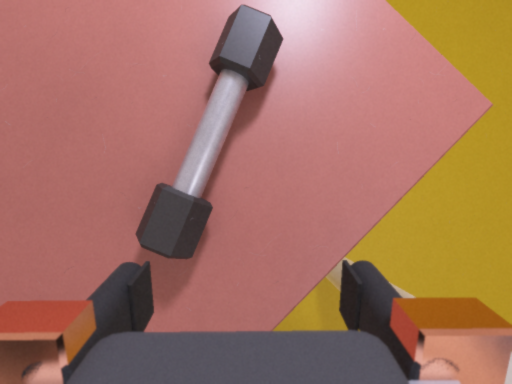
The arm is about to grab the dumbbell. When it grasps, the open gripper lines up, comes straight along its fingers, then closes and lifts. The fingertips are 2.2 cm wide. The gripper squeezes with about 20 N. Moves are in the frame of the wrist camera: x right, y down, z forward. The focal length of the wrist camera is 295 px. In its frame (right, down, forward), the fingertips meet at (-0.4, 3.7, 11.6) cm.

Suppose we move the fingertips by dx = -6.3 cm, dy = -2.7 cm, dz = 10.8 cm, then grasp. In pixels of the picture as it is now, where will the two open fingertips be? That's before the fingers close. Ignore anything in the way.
(119, 205) and (217, 205)

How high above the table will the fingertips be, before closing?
2.9 cm

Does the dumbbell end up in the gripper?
No.

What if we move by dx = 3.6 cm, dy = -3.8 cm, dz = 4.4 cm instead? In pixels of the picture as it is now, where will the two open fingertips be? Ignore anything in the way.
(248, 191) and (383, 190)
